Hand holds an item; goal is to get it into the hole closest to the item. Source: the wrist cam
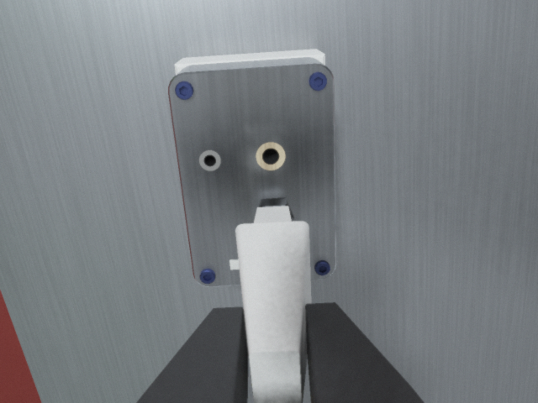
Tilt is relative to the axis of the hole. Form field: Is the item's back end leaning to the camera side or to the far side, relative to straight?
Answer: The back end leans 3.1° to the far side.
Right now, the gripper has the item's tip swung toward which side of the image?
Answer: Right
